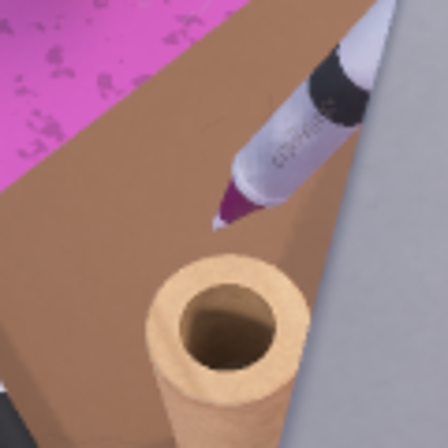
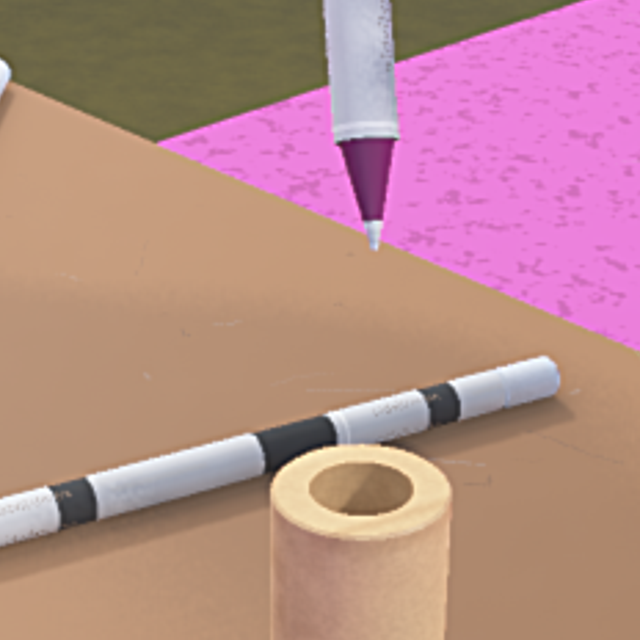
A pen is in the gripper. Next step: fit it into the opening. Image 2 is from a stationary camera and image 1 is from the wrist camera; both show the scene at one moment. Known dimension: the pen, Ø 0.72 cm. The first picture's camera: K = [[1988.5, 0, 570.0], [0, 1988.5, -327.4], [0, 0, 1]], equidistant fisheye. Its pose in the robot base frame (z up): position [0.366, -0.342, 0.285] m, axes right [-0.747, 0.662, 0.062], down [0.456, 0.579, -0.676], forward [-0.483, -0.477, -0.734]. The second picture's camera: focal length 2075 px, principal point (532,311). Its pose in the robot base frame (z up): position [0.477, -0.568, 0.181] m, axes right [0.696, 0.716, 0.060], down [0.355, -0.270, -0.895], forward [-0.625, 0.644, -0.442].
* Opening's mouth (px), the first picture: (227,327)
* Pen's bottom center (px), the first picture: (214,226)
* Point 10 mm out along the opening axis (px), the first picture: (220,293)
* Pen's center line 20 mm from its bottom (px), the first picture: (297,139)
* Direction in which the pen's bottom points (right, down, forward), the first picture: [-0.55, 0.64, 0.54]
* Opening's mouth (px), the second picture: (361,488)
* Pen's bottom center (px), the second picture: (374,249)
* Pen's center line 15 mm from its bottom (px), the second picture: (364,112)
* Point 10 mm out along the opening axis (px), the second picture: (363,412)
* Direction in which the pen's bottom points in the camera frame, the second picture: [0.08, 1.00, -0.06]
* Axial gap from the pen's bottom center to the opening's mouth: 30 mm
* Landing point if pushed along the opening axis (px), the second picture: (367,483)
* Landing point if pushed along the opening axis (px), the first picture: (236,332)
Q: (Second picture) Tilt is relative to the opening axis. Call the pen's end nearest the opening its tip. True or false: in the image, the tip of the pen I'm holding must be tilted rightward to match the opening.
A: False
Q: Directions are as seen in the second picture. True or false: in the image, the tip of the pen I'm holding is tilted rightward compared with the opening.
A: True
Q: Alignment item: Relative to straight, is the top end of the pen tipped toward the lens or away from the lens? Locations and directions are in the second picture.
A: The top end is tipped 30° away from the lens.
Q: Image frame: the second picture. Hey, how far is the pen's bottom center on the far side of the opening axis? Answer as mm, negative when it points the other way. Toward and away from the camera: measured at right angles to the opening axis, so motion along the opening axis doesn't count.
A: +1
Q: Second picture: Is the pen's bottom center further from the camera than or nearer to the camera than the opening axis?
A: Further
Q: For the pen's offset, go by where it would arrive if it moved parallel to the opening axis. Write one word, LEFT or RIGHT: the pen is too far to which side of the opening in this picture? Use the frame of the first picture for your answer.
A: RIGHT
